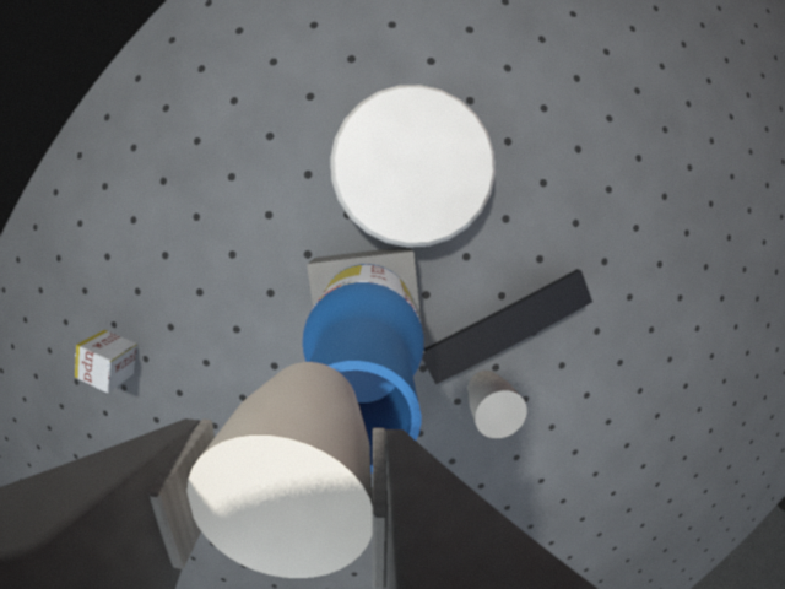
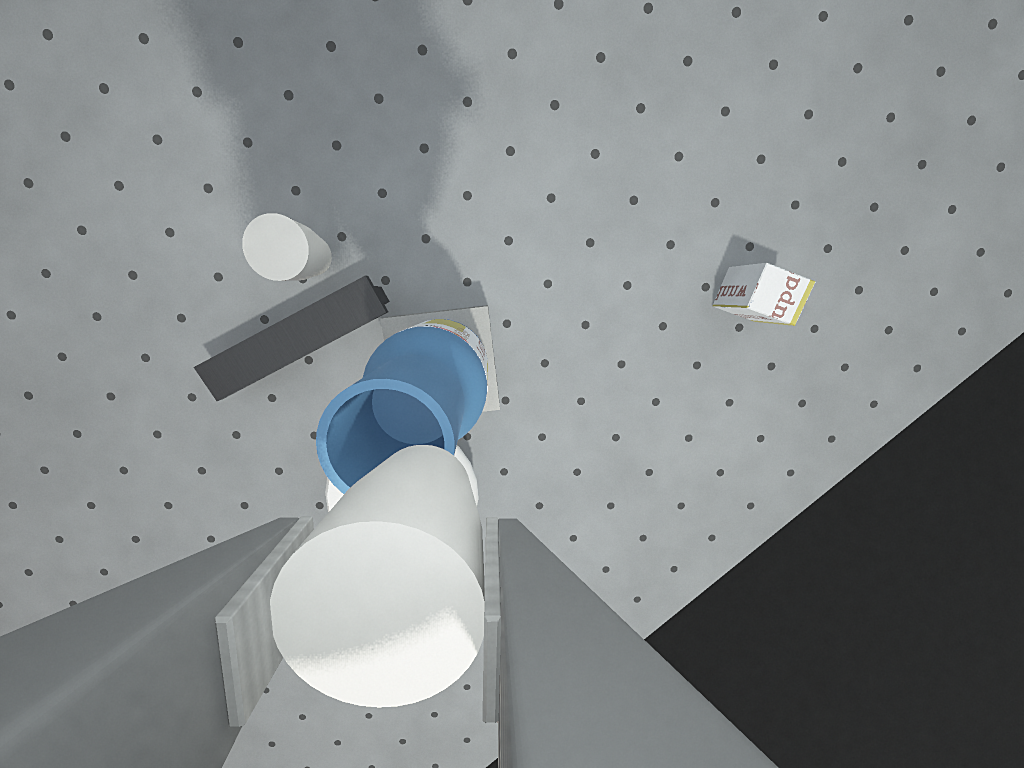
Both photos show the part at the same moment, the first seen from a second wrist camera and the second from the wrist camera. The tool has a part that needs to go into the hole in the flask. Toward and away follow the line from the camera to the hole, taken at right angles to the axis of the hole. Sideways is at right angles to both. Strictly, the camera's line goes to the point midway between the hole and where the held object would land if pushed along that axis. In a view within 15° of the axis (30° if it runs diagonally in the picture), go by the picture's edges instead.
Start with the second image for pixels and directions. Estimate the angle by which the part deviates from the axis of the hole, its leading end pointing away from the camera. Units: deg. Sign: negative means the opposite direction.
0
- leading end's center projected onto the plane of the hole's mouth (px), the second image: (428, 476)
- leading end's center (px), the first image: (311, 404)
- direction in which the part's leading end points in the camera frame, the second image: [-0.03, -0.20, 0.98]
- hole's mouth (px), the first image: (355, 421)
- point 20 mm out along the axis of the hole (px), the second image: (363, 478)
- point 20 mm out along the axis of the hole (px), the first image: (352, 461)
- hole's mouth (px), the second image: (385, 446)
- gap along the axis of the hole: 7.3 mm

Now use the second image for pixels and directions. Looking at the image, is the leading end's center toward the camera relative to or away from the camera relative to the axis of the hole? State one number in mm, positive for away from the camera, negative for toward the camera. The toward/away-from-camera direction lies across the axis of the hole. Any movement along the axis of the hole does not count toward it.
2.8

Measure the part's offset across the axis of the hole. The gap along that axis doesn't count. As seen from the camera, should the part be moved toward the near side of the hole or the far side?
near
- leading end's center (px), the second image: (423, 488)
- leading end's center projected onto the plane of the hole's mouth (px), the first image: (315, 392)
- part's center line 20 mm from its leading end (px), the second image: (408, 533)

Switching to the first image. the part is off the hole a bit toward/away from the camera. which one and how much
toward, 6.2 mm
